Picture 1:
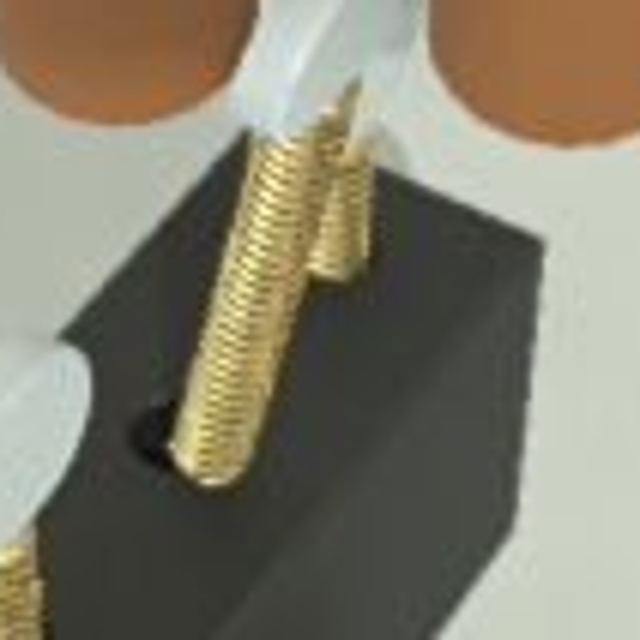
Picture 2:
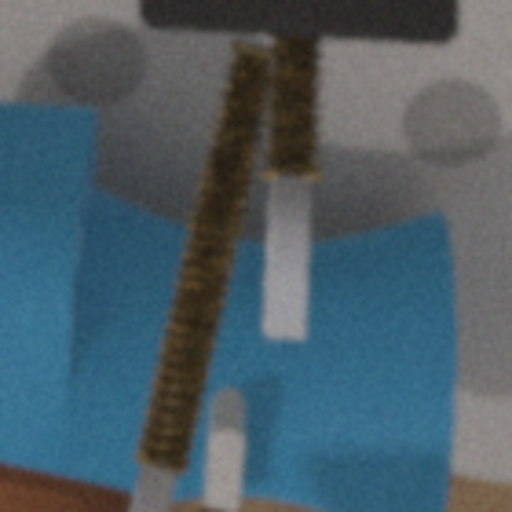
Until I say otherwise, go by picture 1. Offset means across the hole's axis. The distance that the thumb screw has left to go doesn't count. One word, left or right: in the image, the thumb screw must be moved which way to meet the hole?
left
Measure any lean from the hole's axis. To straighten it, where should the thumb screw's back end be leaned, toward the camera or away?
It should be leaned away from the camera.
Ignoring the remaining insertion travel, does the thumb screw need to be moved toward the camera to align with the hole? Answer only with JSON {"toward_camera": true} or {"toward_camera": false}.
{"toward_camera": false}
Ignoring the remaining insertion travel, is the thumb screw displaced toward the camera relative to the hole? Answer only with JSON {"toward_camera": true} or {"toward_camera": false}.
{"toward_camera": true}
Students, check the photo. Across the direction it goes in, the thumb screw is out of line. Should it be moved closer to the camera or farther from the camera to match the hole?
Farther
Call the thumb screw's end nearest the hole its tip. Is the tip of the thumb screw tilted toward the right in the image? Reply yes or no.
no
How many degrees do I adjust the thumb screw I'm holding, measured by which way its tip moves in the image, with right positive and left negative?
9°
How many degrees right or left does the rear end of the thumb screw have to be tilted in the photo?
9° left.
